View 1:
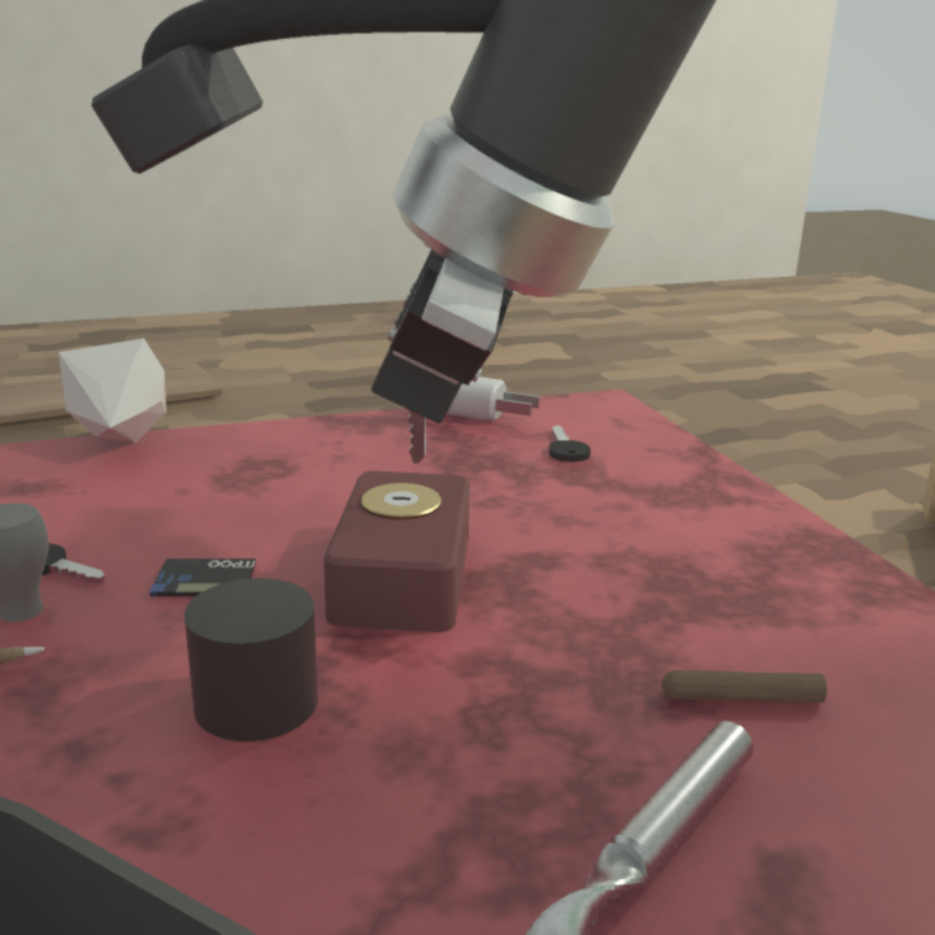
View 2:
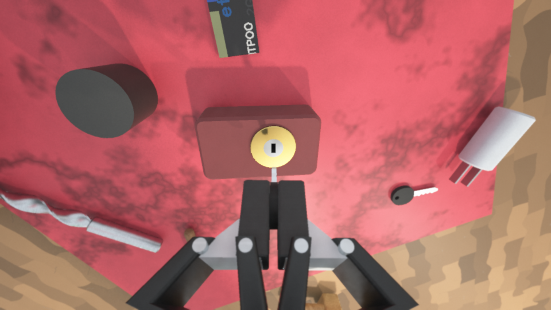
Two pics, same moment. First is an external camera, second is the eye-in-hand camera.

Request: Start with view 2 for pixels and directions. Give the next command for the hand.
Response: Tilt the gripped key's rear end 5° right, pivoting on its tip. Move the gripped key 1 mm right and 5 mm to the near side. Then guide it straight in.
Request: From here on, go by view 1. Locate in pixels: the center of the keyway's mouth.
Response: (401, 498)
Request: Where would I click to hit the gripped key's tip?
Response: (416, 462)
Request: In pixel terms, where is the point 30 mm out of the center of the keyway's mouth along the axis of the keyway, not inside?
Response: (401, 418)
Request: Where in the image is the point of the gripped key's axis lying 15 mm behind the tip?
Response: (416, 422)
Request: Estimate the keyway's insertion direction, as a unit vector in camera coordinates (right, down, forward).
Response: [-0.03, 0.92, 0.39]
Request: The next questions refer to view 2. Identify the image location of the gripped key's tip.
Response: (274, 168)
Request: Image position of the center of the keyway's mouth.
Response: (273, 148)
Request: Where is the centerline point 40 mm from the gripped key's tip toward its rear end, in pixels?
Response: (273, 220)
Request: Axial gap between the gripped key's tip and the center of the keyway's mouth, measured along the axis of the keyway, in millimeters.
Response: 15 mm
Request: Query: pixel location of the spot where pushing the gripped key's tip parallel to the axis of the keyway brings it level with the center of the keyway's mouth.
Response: (272, 156)
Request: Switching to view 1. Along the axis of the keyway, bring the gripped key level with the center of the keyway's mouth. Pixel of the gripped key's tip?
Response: (416, 500)
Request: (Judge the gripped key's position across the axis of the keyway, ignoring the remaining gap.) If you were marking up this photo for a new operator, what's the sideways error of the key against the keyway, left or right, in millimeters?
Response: Right, 5 mm
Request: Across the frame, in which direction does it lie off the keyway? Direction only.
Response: right
